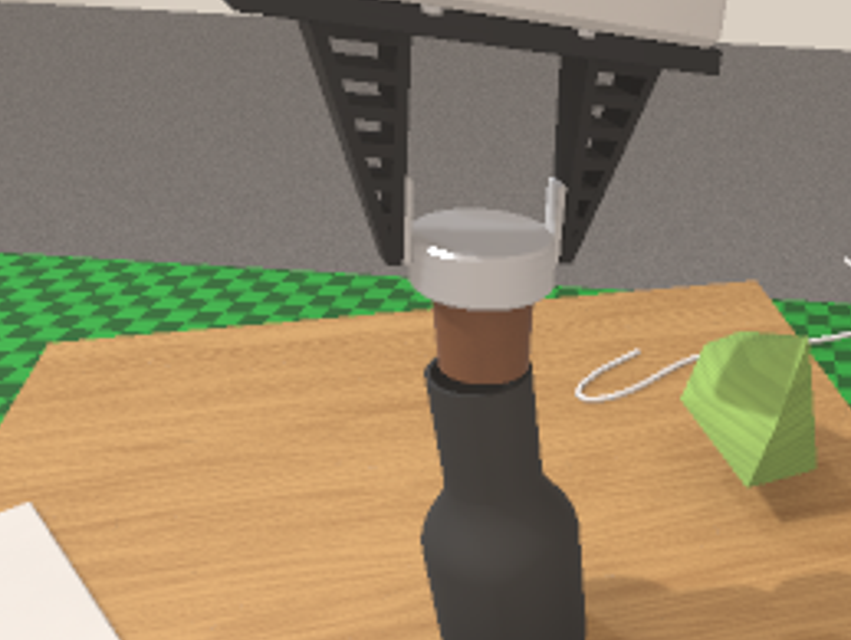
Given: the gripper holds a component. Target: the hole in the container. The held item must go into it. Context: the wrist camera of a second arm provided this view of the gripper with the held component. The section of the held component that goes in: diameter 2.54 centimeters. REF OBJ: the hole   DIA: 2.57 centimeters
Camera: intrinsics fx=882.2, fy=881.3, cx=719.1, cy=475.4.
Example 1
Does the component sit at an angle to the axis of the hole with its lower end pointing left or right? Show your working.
Lower end at (484, 363)
30 mm back along its center line: (482, 256)
If it were straight, that would be at (470, 258)
The difference has a component of 12.8 px right
At about 4.13 px/mm, that's 12.8 / 4.13 = 3.1 mm
Its top leans asin(3.1 / 30) = 6° that way, so its lower end points left
Answer: left
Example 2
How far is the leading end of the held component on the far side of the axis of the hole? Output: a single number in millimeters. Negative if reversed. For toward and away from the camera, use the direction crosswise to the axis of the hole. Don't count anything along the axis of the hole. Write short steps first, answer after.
Lower end at (484, 363), hole at (478, 369)
Gap along the axis ≈ 2.9 mm
Pushed straight in, it lands at (485, 372)
Its miss has a component of 4.2 px towards the camera
Scale that way ≈ 1.88 px/mm
Offset = 4.2 / 1.88 = 2.2 mm
Answer: -2.2
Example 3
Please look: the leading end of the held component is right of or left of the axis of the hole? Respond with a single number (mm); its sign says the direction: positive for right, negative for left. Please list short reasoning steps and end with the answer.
Lower end at (484, 363), hole at (478, 369)
Gap along the axis ≈ 2.9 mm
Pushed straight in, it lands at (485, 372)
Its miss has a component of 6.2 px right
Scale that way ≈ 3.79 px/mm
Offset = 6.2 / 3.79 = 1.6 mm
Answer: 1.6
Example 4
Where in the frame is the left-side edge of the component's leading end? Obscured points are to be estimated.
(438, 363)
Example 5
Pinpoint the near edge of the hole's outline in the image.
(482, 393)
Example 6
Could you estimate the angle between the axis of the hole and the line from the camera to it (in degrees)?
60
